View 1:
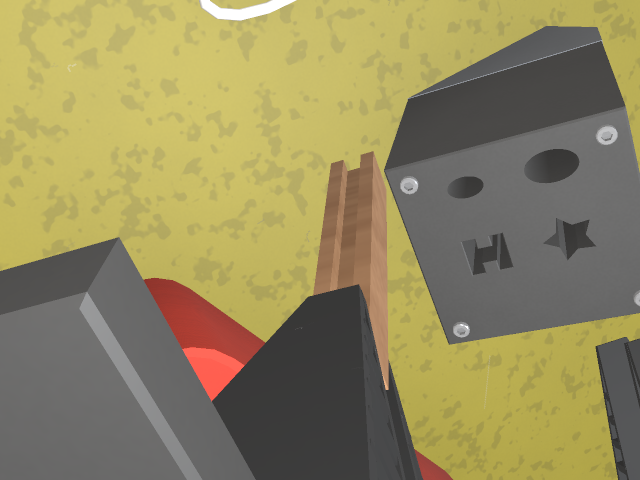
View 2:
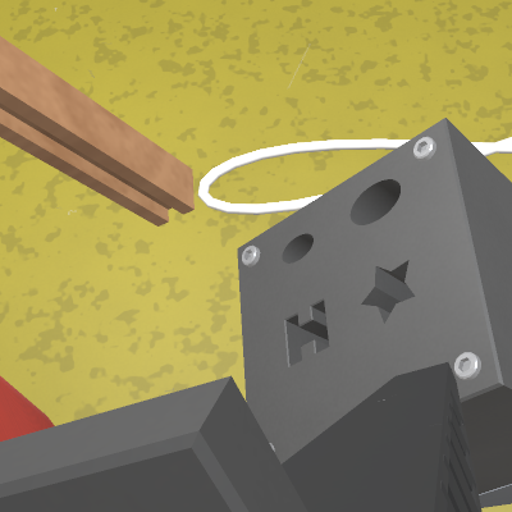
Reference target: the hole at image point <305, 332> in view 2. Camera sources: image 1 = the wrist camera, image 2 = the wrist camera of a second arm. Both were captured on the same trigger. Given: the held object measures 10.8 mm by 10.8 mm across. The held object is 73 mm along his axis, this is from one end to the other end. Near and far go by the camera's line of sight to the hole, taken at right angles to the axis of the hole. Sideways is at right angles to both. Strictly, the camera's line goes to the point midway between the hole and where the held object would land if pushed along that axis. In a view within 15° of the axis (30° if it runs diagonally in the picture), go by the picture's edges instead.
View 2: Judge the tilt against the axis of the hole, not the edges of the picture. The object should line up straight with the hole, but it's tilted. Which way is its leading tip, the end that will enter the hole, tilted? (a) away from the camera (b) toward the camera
a
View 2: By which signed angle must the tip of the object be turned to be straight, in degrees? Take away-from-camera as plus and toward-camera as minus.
-8°
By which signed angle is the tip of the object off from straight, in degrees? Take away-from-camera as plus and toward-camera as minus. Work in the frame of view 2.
+8°
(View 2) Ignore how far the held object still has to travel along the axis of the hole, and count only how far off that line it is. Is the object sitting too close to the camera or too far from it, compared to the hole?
Too far
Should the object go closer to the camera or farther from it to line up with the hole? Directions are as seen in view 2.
Closer
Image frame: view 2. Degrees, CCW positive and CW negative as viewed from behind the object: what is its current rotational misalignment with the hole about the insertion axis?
-2°
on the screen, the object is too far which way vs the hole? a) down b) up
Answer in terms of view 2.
b
